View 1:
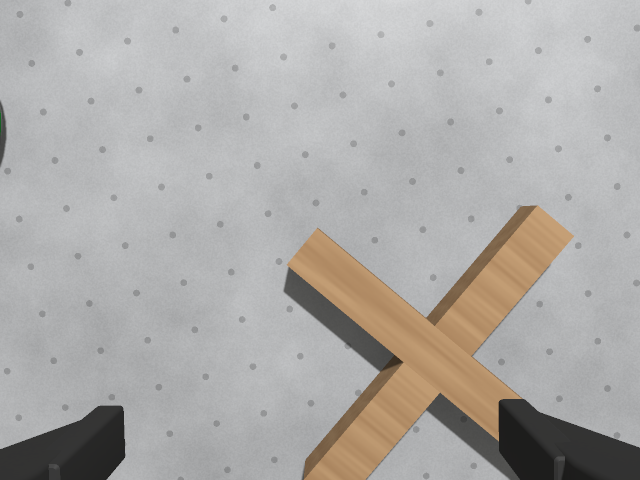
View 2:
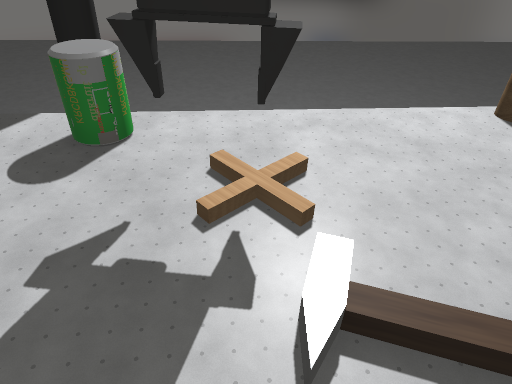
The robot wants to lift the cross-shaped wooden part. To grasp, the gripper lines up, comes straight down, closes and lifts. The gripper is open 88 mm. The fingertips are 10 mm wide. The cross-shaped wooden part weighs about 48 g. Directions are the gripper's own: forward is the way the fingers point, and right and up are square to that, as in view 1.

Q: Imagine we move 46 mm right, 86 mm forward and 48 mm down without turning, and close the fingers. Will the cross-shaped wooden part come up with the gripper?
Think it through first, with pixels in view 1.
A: Open fingertips: (324, 460) and (543, 456)
Their height above the table: 9 mm
Way in: a finger hits the cross-shaped wooden part at (566, 450).
Answer: No.
